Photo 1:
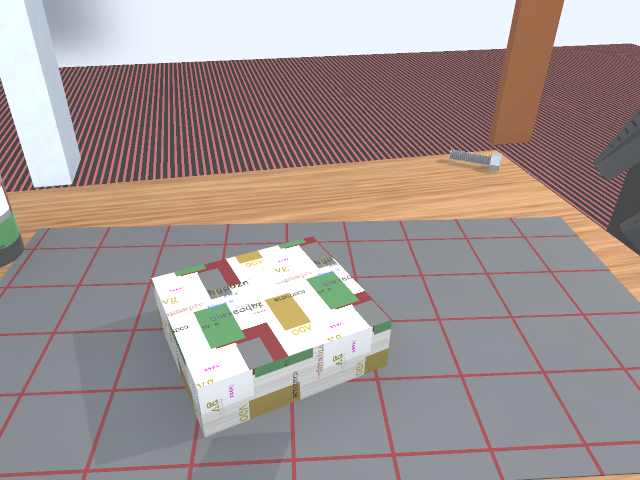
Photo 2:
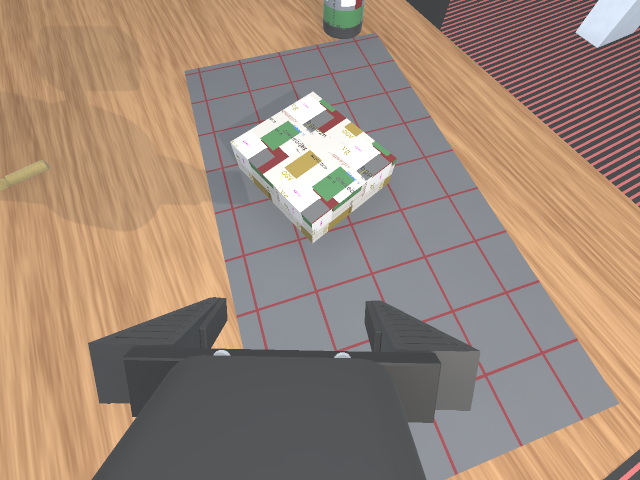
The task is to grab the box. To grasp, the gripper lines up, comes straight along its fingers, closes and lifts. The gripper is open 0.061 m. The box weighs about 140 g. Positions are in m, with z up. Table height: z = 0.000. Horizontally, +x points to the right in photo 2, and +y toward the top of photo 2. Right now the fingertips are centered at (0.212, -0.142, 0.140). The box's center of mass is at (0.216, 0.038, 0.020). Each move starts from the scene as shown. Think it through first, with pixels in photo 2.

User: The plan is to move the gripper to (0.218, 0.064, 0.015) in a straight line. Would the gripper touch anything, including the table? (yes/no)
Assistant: Path of the gripper's tip: (296, 310) to (315, 147)
Height above the table: 0.140 m to 0.015 m
After 0.187 m, a finger hits the box at (351, 171).
Answer: yes

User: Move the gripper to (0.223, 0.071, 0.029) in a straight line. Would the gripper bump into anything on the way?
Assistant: Path of the gripper's tip: (296, 310) to (319, 132)
Height above the table: 0.140 m to 0.029 m
After 0.210 m, a finger hits the box at (355, 149).
Answer: Yes.
